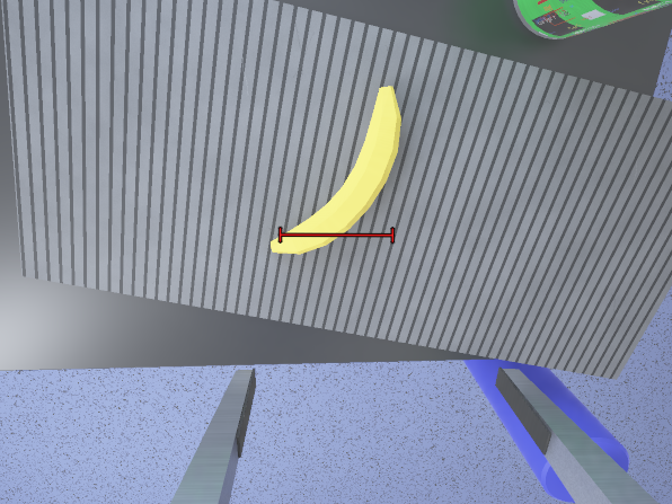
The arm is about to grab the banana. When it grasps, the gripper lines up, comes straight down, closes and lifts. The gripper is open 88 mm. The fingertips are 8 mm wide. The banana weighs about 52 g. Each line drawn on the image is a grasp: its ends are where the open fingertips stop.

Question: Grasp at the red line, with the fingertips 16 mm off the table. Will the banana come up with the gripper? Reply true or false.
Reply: false
